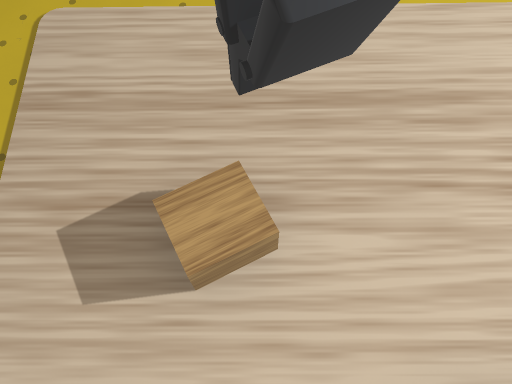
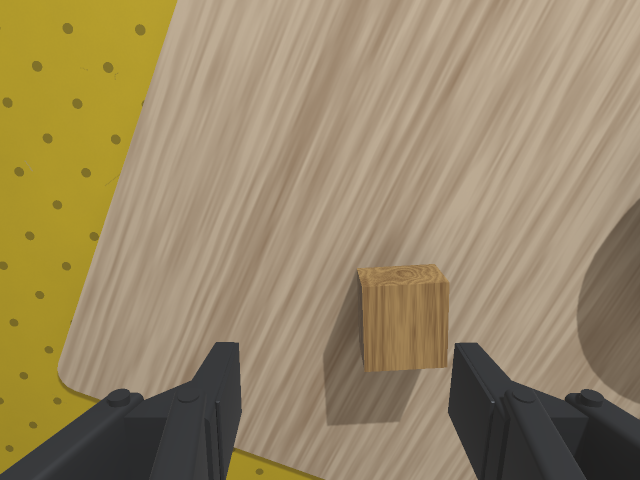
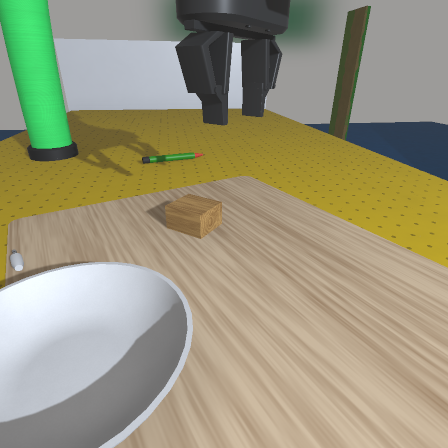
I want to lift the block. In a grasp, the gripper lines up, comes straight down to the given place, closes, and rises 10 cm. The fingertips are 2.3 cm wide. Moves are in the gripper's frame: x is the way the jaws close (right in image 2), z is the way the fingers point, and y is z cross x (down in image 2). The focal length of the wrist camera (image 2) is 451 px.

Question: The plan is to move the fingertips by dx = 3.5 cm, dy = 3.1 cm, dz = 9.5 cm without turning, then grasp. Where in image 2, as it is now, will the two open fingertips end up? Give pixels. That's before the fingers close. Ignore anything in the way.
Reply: [339, 325] and [458, 325]

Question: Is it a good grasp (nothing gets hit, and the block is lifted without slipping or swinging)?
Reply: Yes
